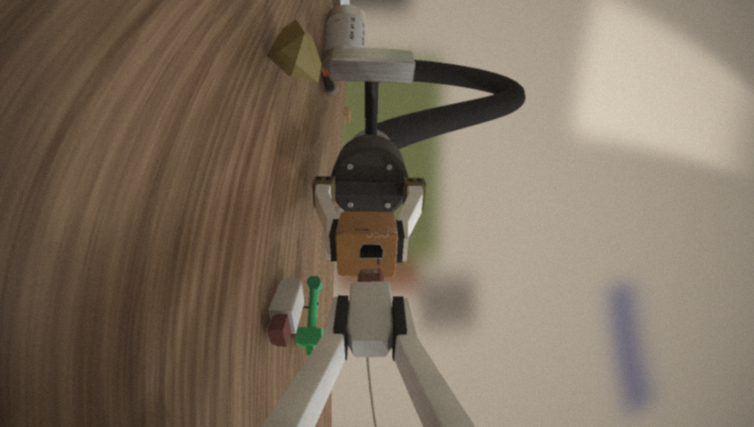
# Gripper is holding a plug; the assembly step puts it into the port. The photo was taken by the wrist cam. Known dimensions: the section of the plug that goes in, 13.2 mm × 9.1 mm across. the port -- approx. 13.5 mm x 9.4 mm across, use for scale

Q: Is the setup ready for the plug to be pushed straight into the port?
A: Yes. It's lined up and straight, so slide it straight in.

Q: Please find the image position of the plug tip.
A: (370, 275)

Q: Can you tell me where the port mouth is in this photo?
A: (371, 251)

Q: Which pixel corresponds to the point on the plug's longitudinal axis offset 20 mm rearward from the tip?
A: (370, 302)

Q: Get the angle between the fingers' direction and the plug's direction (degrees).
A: 0

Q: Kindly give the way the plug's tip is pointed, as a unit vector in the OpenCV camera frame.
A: [-0.01, -0.47, 0.88]

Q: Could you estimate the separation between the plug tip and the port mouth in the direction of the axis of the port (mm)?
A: 22.9

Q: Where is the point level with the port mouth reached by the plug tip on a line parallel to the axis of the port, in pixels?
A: (371, 251)

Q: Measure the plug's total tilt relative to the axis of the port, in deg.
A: 0
